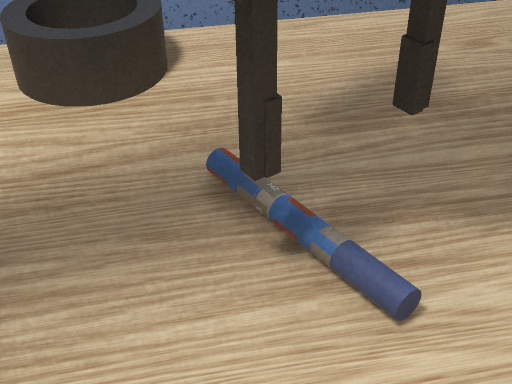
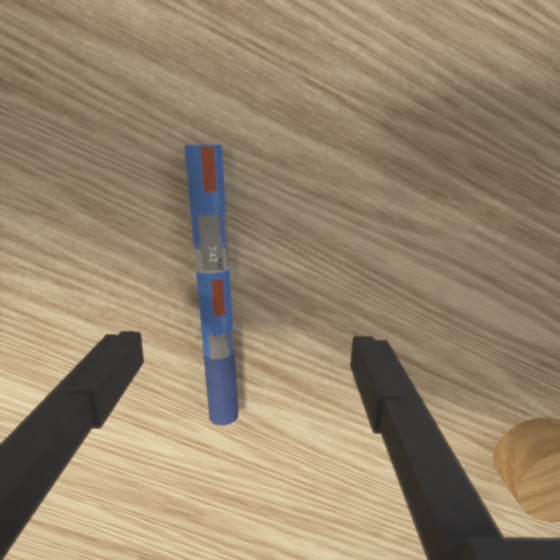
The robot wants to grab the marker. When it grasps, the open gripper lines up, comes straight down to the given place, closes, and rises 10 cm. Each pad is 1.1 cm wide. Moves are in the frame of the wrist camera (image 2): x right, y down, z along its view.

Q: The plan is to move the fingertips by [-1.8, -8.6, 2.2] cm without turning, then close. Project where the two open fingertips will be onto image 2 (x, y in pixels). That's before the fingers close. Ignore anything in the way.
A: [122, 143] and [301, 148]

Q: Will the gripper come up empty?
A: No
